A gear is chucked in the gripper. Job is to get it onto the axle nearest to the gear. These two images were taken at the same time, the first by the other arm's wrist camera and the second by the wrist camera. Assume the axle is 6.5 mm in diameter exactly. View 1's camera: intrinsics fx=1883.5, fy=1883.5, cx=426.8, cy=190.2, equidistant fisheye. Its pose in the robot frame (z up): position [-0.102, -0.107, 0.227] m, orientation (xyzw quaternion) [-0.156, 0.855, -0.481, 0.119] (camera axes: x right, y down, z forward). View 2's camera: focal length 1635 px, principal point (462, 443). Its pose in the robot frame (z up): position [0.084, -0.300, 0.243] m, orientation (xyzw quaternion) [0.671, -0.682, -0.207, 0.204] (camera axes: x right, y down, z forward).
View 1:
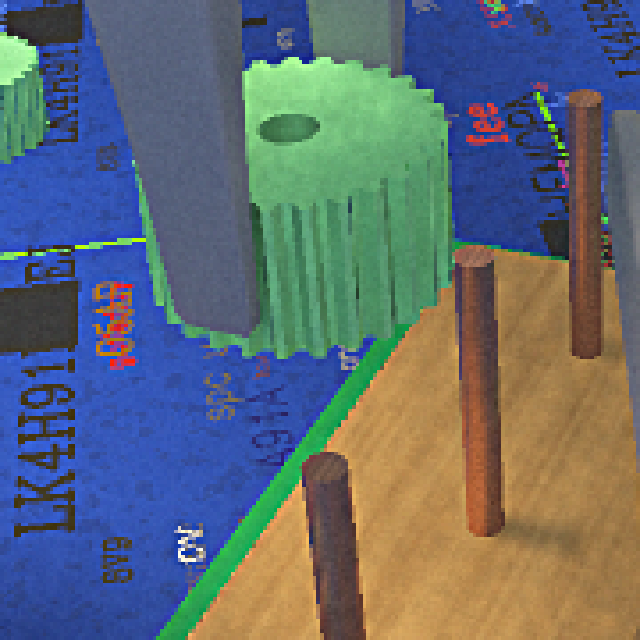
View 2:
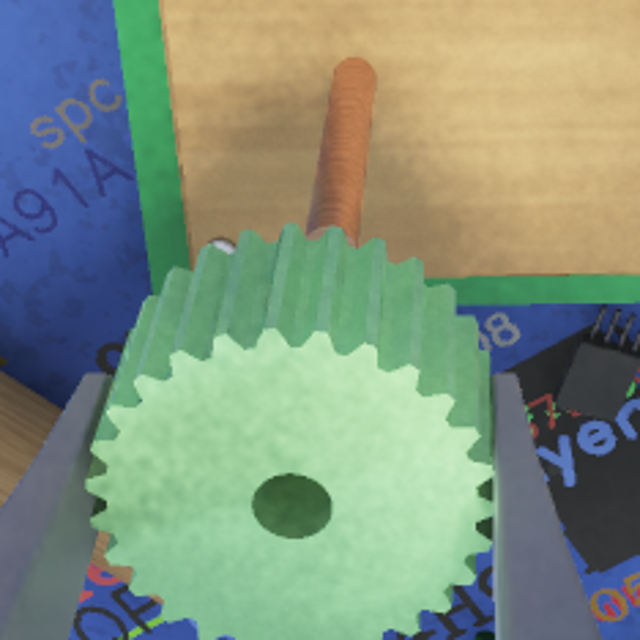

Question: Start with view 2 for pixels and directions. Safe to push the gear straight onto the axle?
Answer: Yes. It's lined up and straight, so slide it straight on.
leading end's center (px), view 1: (302, 270)
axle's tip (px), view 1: (324, 466)
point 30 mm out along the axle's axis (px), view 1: (305, 282)
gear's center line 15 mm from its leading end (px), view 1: (292, 167)
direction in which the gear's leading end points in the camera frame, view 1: [0.05, 0.86, 0.51]
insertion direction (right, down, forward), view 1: [0.05, 0.86, 0.51]
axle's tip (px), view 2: (329, 251)
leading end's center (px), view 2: (309, 390)
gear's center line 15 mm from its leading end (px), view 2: (297, 472)
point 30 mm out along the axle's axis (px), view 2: (310, 382)
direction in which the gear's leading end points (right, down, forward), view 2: [0.00, -0.56, 0.83]
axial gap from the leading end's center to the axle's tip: 32 mm
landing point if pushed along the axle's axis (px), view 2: (329, 249)
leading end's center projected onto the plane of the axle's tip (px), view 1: (323, 466)
